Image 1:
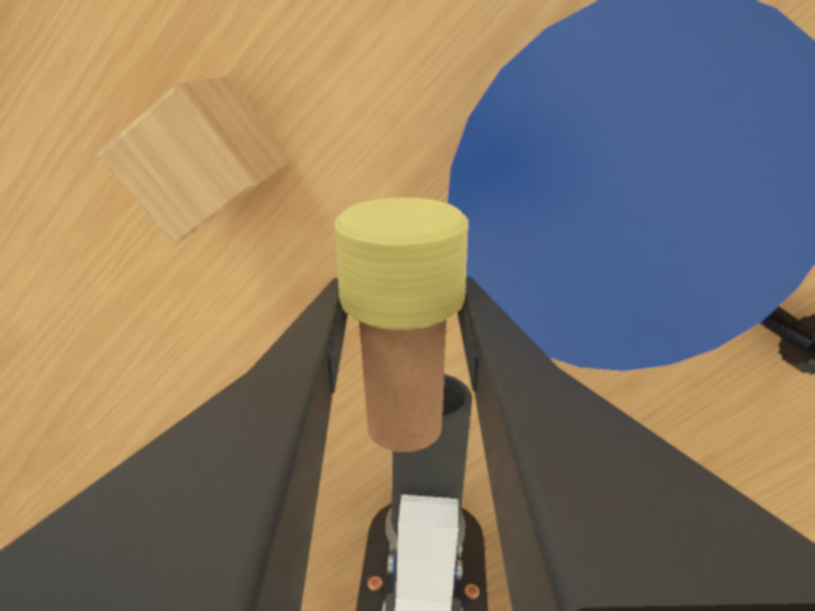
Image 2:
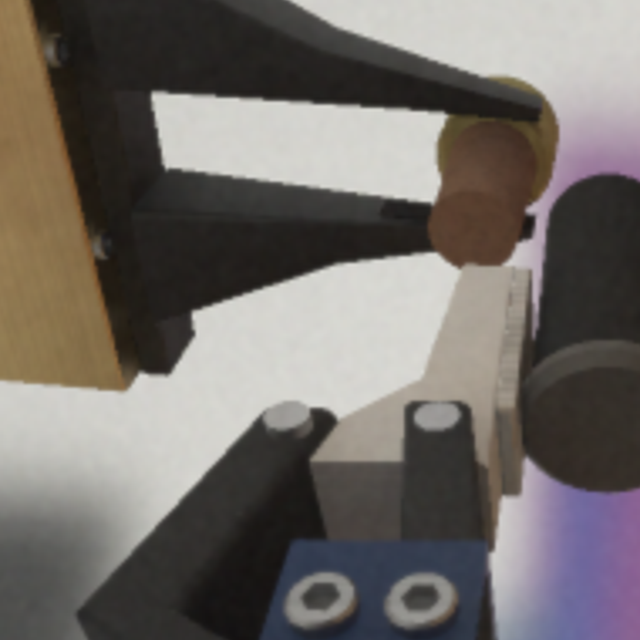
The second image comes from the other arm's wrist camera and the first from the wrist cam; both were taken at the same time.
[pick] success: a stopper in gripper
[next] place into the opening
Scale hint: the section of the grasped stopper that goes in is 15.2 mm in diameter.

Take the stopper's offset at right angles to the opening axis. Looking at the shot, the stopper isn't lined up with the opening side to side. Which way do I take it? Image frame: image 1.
Right
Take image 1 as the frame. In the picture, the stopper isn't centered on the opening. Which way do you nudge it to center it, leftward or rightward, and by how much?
Rightward, 6 mm
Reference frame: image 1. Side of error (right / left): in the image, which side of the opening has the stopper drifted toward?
Left
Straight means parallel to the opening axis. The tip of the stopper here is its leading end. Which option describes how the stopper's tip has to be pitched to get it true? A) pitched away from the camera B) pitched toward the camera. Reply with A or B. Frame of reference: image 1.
A
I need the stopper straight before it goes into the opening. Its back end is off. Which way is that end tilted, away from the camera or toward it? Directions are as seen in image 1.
Away from the camera.
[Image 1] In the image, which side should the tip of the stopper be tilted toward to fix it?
Left
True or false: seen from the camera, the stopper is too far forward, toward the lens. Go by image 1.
True
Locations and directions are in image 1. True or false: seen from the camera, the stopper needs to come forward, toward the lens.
False
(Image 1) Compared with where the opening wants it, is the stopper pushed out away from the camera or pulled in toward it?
Pulled in
